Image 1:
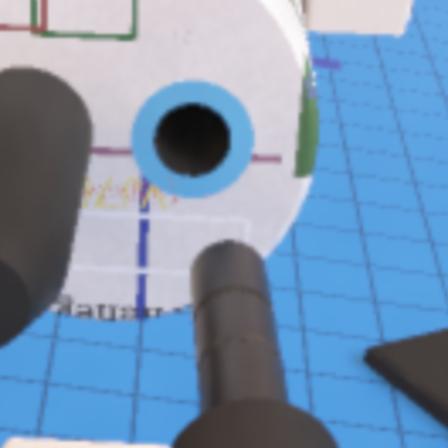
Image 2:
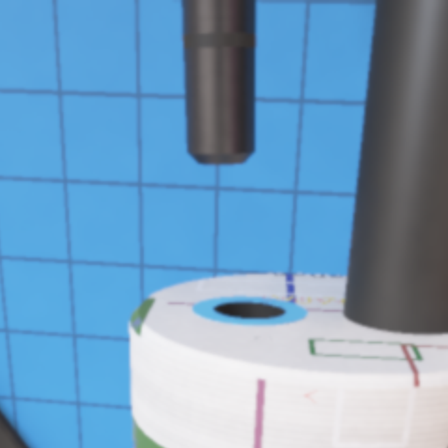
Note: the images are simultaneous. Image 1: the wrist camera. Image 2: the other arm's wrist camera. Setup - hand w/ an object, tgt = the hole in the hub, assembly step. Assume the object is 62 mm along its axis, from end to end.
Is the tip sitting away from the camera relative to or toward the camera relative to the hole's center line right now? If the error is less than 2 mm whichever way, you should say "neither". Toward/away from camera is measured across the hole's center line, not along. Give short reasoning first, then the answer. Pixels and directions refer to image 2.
Image 2: tip at (221, 163), hole at (249, 310)
Image 1: tip at (227, 270), hole at (192, 140)
Let g be the gap along the axis, d the offset away from image 2's camera, and s the offset to the right in image 2
s ≈ -3.1 mm
In image 2 it looks 12.9 mm out along the axis: 0.97 g + 0.24 d = 12.9
In image 1 it looks 10.3 mm out along the axis: 0.36 g + 0.93 d + 0.02 s = 10.3
Solving: g = 11.7 mm, d = 6.6 mm
=> Away
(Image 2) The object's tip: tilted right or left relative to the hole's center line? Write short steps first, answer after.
Tip at (221, 163)
10 mm back along its center line: (219, 34)
If it were straight, that would be at (224, 34)
The difference has a component of 5.5 px left
At about 11.62 px/mm, that's 5.5 / 11.62 = 0.5 mm
Its back end leans asin(0.5 / 10) = 3° that way, so its tip points right
=> Right
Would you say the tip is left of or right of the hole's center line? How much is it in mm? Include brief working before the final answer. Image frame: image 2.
Tip at (221, 163), hole at (249, 310)
Gap along the axis ≈ 11.7 mm
Pushed straight in, it lands at (217, 292)
Its miss has a component of 32.8 px left
Scale that way ≈ 10.41 px/mm
Offset = 32.8 / 10.41 = 3.2 mm
=> Left, 3.2 mm
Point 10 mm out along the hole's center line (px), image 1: (190, 185)
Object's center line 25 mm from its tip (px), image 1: (247, 434)
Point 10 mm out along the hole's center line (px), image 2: (255, 193)
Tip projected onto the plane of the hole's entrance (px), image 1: (226, 212)
